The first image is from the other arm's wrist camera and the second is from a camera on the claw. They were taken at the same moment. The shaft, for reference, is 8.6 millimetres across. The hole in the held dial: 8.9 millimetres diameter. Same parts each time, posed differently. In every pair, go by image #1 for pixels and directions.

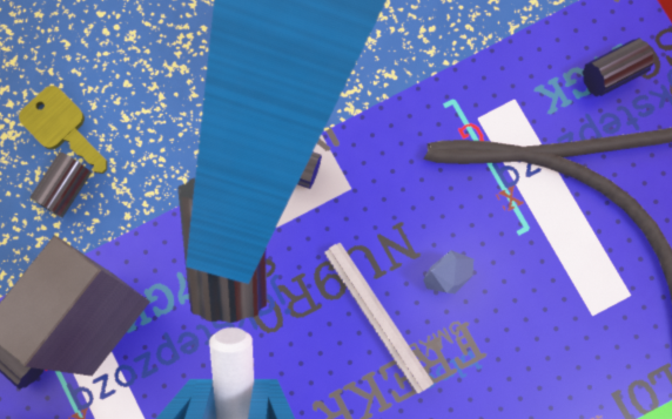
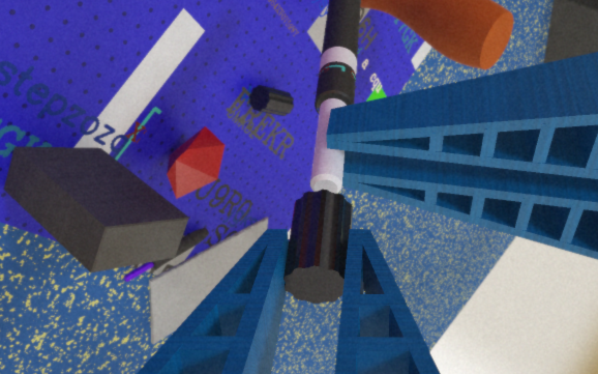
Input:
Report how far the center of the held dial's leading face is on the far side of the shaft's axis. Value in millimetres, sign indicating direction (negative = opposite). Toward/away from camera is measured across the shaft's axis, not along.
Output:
0.0
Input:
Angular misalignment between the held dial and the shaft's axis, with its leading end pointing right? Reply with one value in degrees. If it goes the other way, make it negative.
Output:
0
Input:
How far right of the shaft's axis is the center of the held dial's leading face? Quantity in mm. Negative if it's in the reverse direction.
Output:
0.0

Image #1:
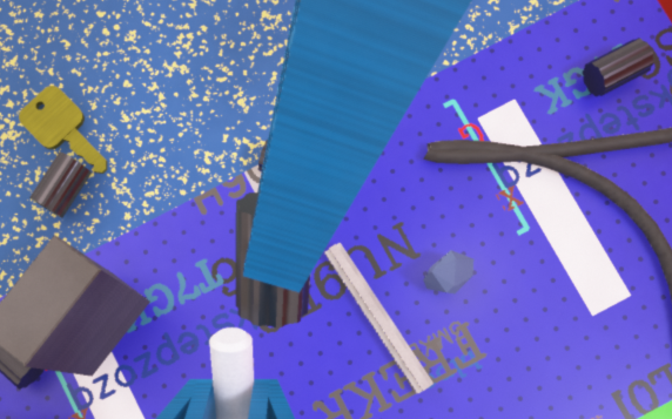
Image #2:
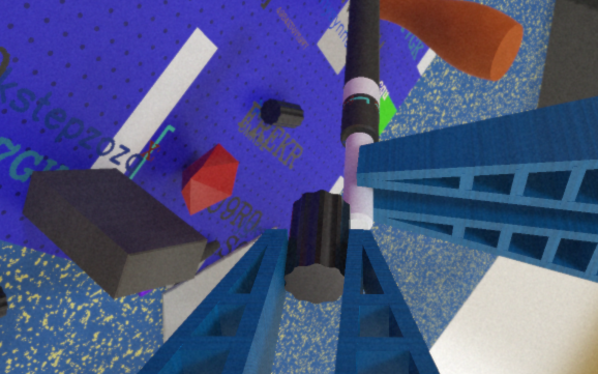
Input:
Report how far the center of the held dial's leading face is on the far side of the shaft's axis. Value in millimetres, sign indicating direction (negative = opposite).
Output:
8.1
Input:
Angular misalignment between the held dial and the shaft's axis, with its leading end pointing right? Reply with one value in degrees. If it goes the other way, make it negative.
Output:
-3
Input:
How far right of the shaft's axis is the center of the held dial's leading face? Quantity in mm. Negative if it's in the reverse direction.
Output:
8.8

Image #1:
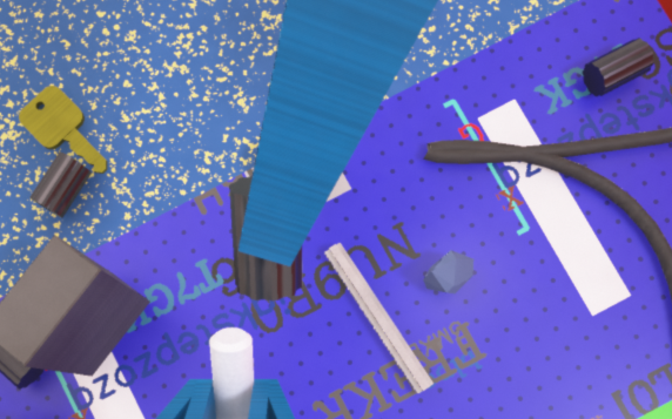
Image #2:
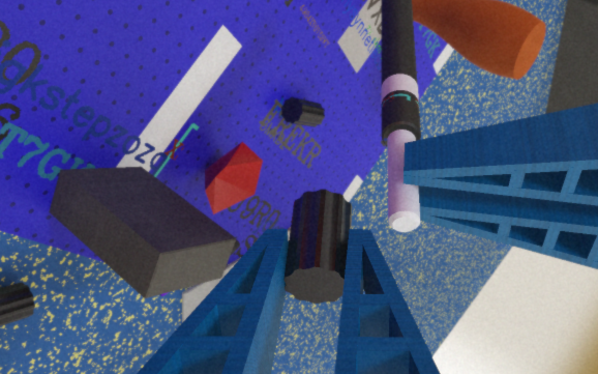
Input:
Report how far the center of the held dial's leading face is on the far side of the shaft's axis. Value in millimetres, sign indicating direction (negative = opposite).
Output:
20.6
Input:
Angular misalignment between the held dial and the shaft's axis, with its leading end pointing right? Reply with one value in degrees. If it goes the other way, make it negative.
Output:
0
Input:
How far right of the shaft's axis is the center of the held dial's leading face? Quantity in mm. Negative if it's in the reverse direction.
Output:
8.7

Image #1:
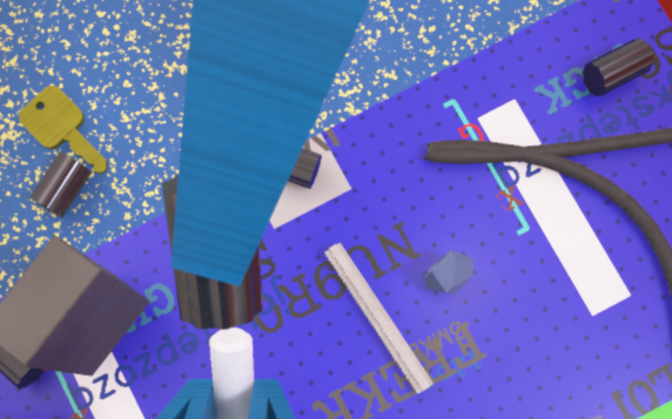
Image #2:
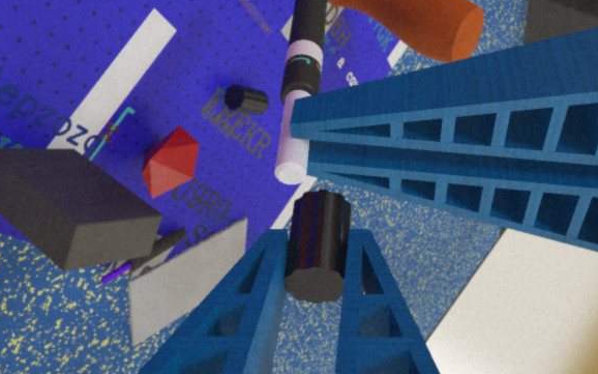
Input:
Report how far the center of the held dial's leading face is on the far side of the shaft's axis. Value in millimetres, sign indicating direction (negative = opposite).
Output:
-9.3
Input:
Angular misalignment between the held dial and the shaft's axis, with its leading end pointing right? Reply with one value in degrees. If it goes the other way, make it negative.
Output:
1
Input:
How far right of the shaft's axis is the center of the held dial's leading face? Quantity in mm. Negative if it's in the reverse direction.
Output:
-1.5
